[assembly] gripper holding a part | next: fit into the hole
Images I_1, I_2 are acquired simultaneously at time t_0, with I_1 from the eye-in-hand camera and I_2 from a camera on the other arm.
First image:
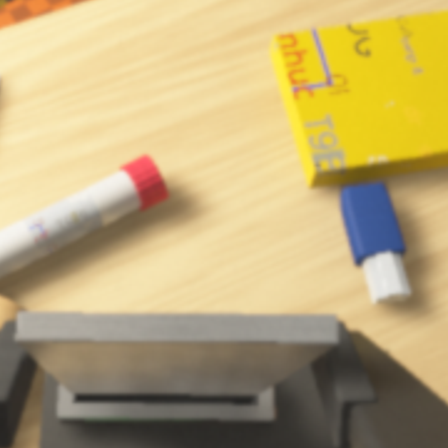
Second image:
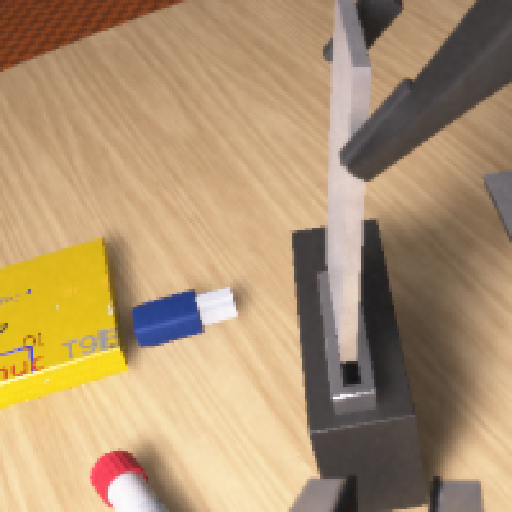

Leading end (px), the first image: (165, 384)
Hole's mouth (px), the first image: (166, 393)
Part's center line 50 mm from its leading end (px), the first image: (170, 361)
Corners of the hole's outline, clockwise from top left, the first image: (74, 382), (258, 384), (259, 405), (72, 402)
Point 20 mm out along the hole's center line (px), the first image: (165, 373)
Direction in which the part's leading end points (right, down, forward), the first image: [-0.03, 0.33, 0.94]
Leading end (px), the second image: (340, 307)
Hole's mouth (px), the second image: (344, 327)
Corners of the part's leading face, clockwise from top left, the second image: (326, 259), (339, 259), (356, 361), (341, 362)
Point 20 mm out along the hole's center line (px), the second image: (335, 280)
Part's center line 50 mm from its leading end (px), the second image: (344, 171)
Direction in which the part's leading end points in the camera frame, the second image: [-0.12, 0.78, 0.62]
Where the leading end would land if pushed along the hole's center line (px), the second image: (344, 327)
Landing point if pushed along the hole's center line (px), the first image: (166, 393)
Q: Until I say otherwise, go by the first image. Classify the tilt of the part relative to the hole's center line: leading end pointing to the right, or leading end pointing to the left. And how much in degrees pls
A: Left, 2 degrees
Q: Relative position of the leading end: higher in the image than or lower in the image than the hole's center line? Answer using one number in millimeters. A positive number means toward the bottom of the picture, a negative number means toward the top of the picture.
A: -0.2
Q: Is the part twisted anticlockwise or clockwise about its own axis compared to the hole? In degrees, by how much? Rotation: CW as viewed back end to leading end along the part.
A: Anticlockwise, 1 degree
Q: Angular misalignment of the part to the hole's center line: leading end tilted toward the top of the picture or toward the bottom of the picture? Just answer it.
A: Up
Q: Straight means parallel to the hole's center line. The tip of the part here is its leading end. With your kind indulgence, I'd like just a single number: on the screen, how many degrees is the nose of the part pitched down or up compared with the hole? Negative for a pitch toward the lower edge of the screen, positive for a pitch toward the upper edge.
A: +9°
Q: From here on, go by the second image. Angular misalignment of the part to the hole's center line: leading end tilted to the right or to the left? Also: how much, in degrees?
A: Left, 9 degrees
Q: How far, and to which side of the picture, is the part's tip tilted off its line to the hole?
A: 9° to the left
